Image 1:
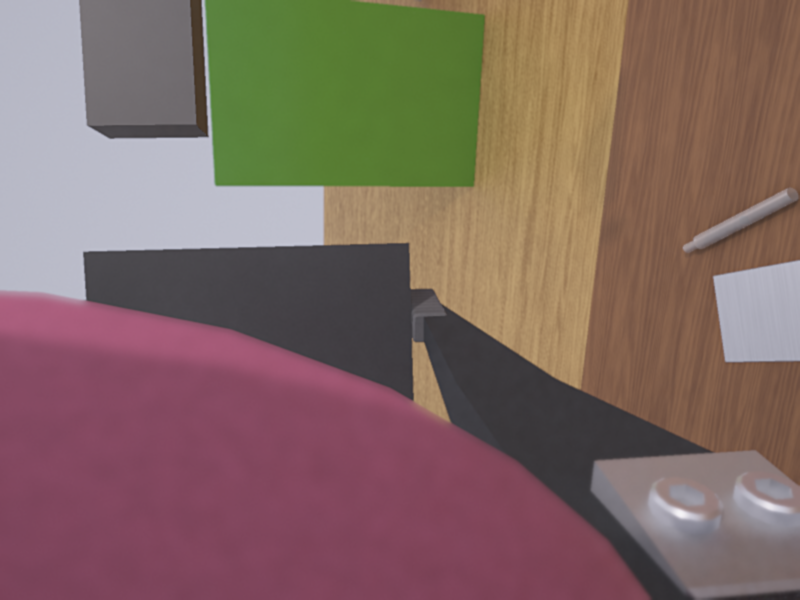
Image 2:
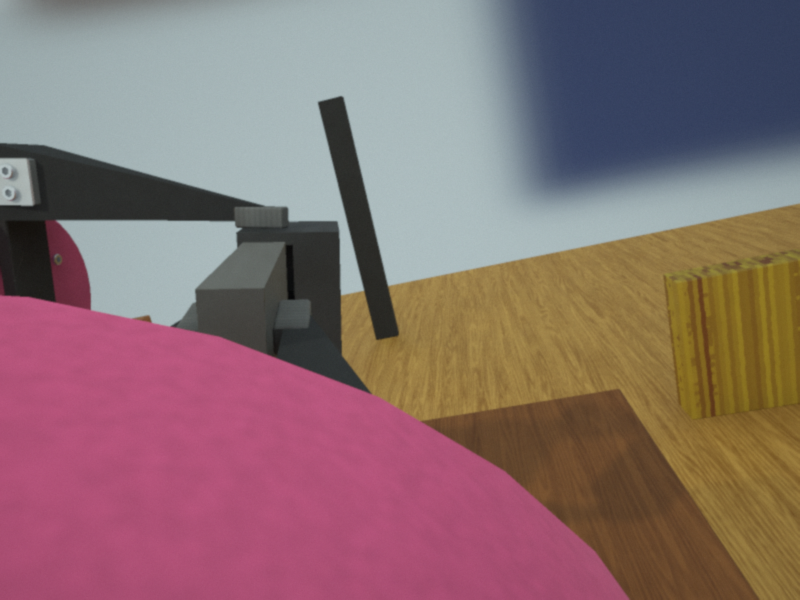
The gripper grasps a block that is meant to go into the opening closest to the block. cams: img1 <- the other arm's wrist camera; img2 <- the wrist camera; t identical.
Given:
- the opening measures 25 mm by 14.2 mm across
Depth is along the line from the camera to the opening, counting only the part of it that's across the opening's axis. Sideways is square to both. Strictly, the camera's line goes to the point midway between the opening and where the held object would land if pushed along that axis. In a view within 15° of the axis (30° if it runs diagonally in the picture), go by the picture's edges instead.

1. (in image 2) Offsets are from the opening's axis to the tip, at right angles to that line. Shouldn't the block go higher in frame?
No
